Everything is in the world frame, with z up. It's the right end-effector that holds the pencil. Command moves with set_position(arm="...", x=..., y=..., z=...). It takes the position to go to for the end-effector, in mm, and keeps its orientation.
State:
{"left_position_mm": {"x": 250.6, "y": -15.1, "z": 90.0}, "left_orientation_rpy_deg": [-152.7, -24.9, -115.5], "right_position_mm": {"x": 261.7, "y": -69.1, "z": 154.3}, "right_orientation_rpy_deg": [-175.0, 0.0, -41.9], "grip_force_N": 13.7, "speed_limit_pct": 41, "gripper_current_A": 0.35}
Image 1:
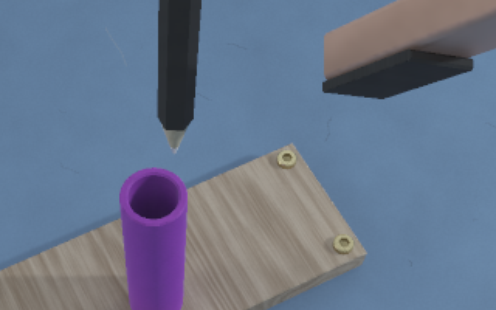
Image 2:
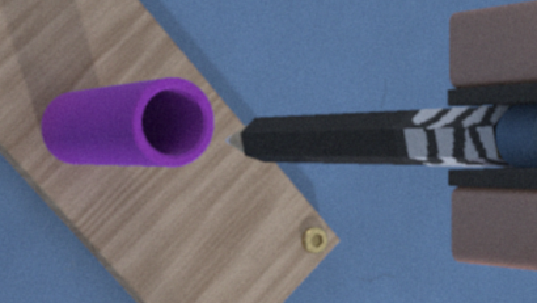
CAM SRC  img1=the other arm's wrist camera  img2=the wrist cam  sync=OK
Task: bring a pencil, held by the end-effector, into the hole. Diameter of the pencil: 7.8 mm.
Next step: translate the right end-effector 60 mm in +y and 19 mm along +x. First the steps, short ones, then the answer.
Now at {"x": 261.7, "y": -69.1, "z": 154.3}
Move by {"x": 19.0, "y": 60.0, "z": 0.0}
x: 261.7 + 19.0 = 280.7
y: -69.1 + 60.0 = -9.1
z: 154.3 + 0.0 = 154.3
So: set_position(arm="right", x=280.7, y=-9.1, z=154.3)
